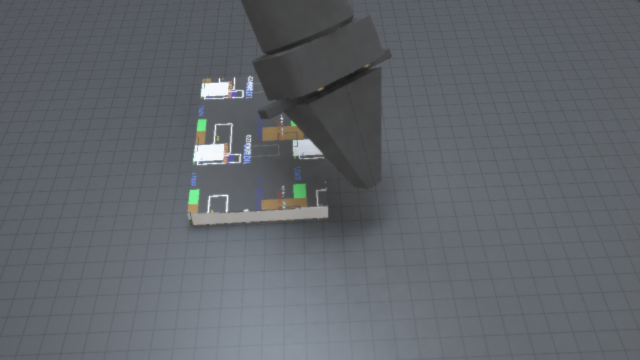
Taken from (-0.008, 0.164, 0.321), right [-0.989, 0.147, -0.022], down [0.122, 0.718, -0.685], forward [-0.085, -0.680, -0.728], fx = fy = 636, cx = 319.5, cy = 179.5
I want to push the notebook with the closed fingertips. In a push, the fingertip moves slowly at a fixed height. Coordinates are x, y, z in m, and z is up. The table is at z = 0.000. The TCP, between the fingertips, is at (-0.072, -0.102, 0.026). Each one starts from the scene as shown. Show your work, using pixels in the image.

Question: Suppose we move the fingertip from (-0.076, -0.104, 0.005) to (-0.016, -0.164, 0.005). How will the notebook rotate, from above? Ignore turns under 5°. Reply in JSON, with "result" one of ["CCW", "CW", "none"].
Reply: Center of mass: (259, 142)
Path: (373, 203) to (273, 152)
Looking along the push, its line passes 0.002 m left of the center of mass.
The fingertip meets that side 39° from head-on, so it slides along it, and the force ends up left of the center of mass.
That turns it clockwise.
Answer: {"result": "CW"}

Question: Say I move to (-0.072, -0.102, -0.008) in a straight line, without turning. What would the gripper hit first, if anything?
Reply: Path of the gripper's tip: (368, 185) to (366, 219)
Height above the table: 0.026 m to -0.008 m
After 0.022 m, a finger hits the table at (353, 209).
Answer: The table

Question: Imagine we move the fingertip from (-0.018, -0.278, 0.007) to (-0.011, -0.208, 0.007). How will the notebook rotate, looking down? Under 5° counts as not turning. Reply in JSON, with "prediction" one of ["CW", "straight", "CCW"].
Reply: Center of mass: (259, 142)
Path: (262, 55) to (261, 110)
Looking along the push, its line passes 0.001 m left of the center of mass.
That leaves almost no lever to turn it.
Answer: {"prediction": "straight"}

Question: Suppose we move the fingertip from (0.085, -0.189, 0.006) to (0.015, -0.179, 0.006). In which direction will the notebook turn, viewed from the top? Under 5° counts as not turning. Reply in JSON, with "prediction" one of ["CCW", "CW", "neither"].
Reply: Center of mass: (259, 142)
Path: (131, 143) to (229, 141)
Looking along the push, its line passes 0.002 m left of the center of mass.
That leaves almost no lever to turn it.
Answer: {"prediction": "neither"}

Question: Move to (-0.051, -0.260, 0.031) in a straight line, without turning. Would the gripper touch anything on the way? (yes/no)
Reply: Path of the gripper's tip: (368, 185) to (303, 39)
Height above the table: 0.026 m to 0.031 m
Nothing is in the way.
Answer: no
